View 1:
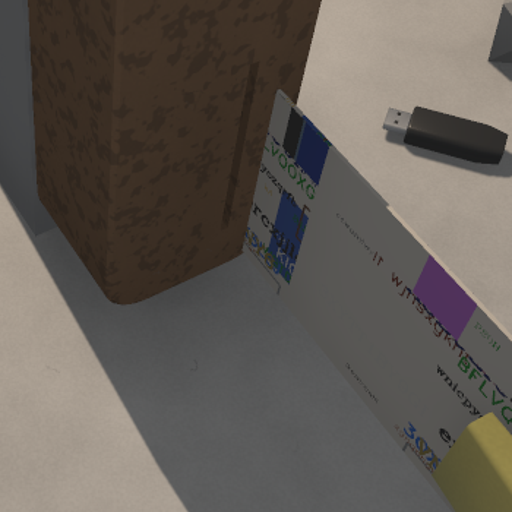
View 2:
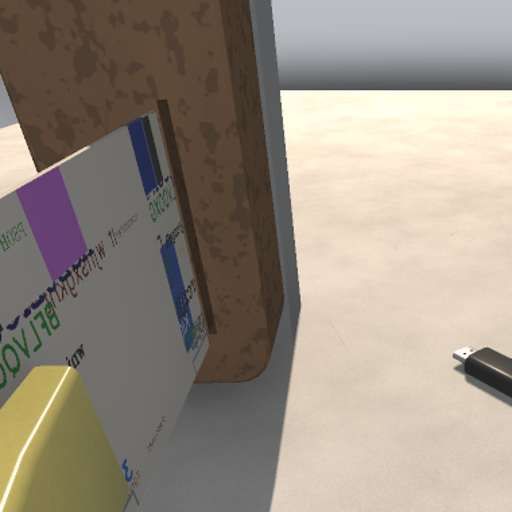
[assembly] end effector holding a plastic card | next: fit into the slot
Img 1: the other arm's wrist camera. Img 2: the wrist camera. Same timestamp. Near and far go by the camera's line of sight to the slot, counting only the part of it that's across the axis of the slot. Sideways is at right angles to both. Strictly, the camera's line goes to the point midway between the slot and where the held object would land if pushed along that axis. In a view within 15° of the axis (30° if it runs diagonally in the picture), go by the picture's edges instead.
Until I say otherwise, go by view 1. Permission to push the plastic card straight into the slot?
Yes. It's lined up and straight, so guide it straight in.
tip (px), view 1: (258, 176)
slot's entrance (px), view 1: (238, 154)
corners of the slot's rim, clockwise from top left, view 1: (250, 64), (259, 60), (228, 227), (219, 231)
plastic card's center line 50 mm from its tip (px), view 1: (400, 341)
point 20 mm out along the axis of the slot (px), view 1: (289, 213)
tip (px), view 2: (184, 244)
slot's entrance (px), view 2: (190, 232)
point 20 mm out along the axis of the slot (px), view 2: (169, 262)
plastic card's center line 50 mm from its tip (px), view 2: (112, 345)
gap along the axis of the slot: 8 mm
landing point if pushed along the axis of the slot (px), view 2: (192, 233)
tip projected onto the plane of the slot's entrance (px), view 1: (239, 153)
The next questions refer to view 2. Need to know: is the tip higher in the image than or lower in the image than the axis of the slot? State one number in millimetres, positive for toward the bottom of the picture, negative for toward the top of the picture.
0
